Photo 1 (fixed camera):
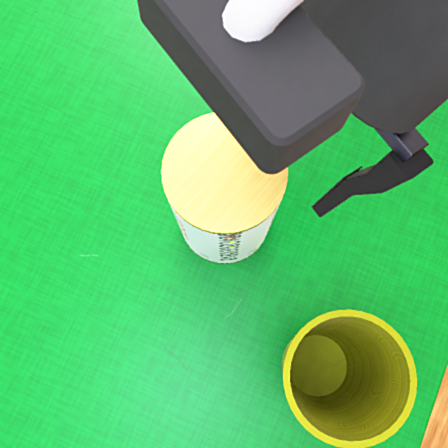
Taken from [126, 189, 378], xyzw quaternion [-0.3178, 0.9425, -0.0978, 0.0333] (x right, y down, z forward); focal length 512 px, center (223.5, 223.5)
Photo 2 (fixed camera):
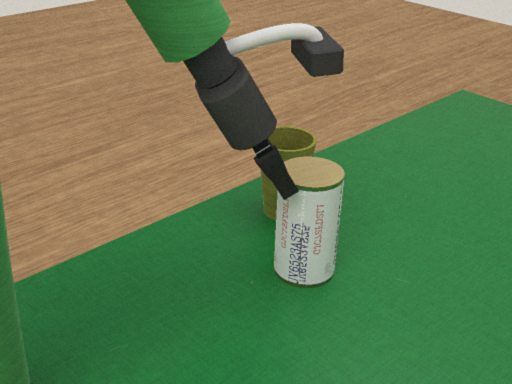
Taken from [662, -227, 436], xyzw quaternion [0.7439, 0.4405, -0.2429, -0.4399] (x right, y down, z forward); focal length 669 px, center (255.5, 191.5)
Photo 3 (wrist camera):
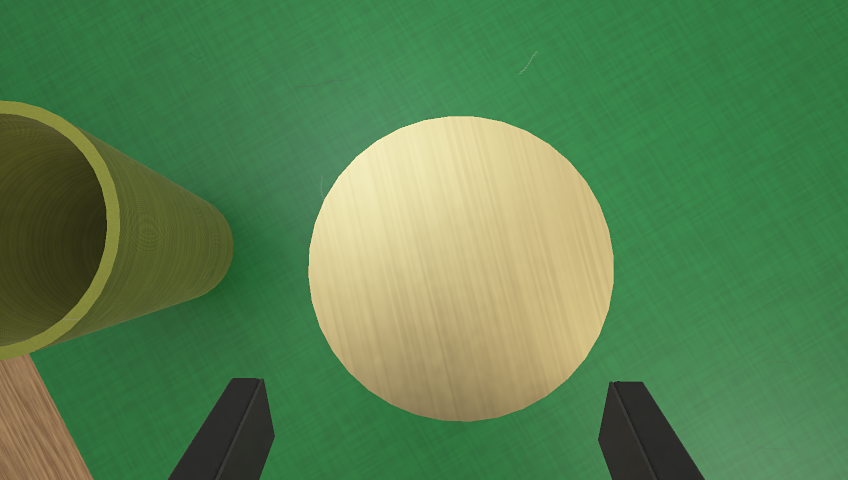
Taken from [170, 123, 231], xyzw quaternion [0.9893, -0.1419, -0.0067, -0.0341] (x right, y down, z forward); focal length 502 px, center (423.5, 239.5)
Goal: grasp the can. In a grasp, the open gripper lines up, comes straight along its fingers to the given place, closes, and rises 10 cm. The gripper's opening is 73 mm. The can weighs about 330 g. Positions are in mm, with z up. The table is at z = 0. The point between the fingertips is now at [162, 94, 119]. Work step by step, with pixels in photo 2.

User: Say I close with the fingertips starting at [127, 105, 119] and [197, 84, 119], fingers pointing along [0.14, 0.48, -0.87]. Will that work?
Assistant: Open fingertips: [270, 158] and [289, 192]
Their height above the table: 119 mm
Way in: clear.
The fingers overlap it by 4 mm from their tips.
They meet a corner or a slope.
That's too steep for friction to hold.
Answer: No.
